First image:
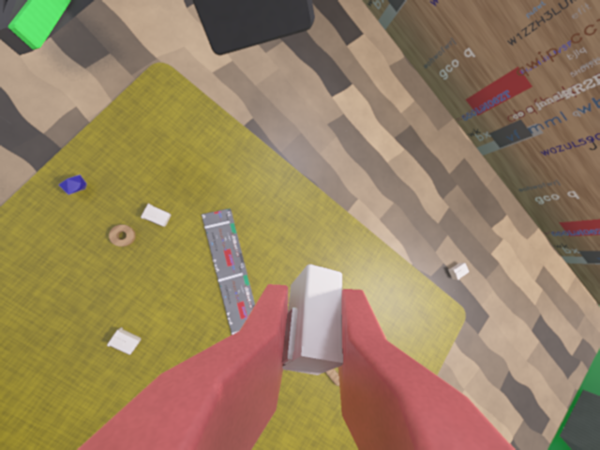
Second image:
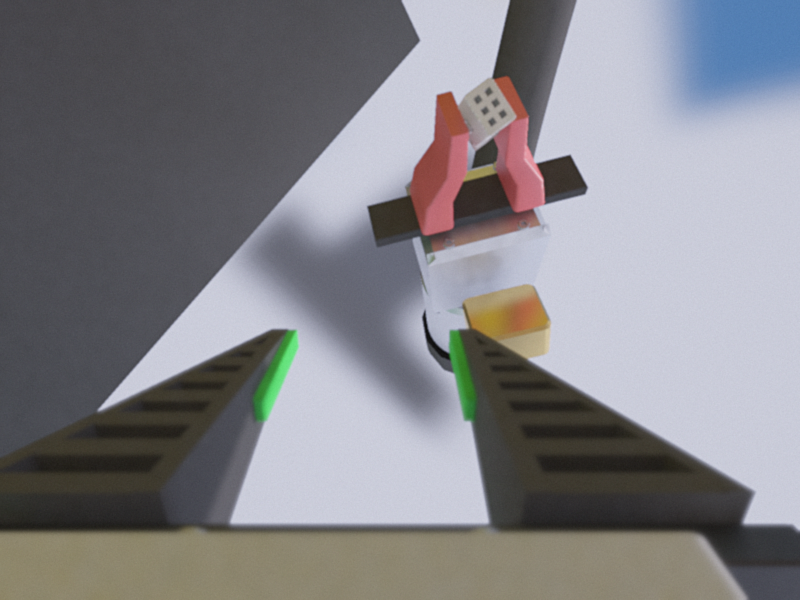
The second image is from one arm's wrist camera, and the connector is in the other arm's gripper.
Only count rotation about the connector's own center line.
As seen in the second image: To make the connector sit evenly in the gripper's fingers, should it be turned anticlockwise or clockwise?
clockwise

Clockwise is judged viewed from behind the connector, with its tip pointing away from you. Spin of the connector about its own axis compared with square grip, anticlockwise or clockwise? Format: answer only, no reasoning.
clockwise

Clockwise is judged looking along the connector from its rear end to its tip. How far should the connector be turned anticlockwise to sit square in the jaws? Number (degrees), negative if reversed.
22

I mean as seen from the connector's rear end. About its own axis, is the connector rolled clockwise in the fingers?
yes
